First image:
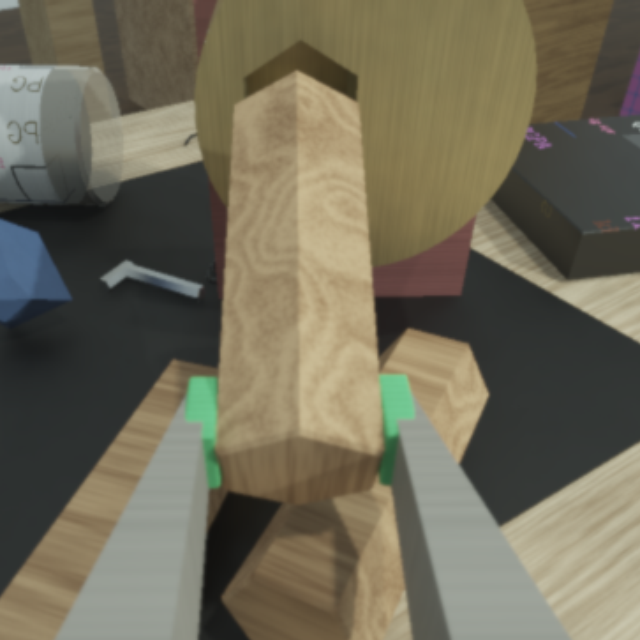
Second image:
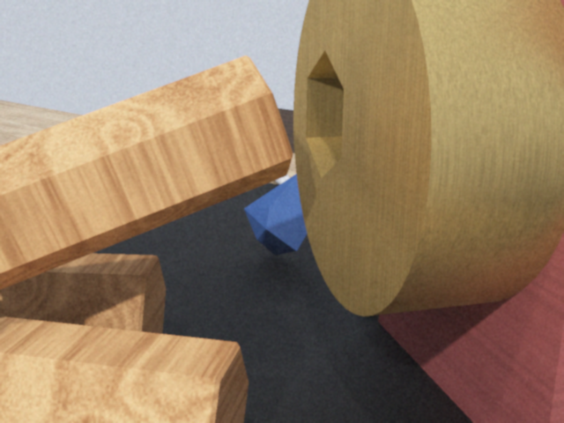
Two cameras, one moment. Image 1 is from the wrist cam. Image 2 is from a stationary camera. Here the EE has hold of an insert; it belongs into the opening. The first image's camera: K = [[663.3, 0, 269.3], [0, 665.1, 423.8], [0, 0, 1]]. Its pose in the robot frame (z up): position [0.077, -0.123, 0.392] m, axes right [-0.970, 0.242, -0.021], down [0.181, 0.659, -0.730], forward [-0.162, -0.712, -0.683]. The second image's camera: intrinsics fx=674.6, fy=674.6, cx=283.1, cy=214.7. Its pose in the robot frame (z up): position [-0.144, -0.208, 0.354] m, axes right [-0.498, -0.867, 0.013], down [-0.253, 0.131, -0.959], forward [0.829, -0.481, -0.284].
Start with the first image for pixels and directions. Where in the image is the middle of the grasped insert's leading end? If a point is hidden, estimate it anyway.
(296, 132)
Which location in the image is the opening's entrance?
(299, 112)
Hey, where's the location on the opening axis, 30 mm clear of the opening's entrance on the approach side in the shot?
(303, 152)
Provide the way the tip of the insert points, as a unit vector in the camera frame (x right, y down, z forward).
[0.01, -0.89, 0.46]
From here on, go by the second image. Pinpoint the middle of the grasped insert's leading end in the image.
(270, 116)
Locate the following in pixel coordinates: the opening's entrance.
(323, 115)
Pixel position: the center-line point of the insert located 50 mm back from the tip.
(105, 179)
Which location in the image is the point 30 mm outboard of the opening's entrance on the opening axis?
(222, 118)
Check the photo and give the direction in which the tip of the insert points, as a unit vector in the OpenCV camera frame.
[0.92, -0.37, 0.14]
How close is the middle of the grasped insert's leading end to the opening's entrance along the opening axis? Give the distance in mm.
15.7 mm
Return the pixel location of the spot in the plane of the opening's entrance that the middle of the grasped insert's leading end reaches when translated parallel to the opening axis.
(321, 114)
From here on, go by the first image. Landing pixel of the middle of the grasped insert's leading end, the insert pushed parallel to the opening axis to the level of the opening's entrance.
(294, 112)
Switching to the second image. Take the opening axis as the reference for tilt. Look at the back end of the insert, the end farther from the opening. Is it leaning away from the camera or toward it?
Away
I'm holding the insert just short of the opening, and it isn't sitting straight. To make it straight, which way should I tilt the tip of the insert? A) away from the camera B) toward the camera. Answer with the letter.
A
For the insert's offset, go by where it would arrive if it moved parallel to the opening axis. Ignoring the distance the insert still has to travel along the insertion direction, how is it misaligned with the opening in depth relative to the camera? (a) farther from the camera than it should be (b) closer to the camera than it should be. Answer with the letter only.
a
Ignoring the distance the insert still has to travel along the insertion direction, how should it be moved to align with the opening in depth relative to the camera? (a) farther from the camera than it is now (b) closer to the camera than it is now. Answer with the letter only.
b
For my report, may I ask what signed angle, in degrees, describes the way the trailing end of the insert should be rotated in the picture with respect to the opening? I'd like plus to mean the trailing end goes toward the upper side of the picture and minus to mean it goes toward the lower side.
+18.9°
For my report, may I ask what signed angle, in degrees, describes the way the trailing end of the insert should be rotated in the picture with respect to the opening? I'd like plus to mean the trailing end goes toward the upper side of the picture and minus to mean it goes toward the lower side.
+18.9°
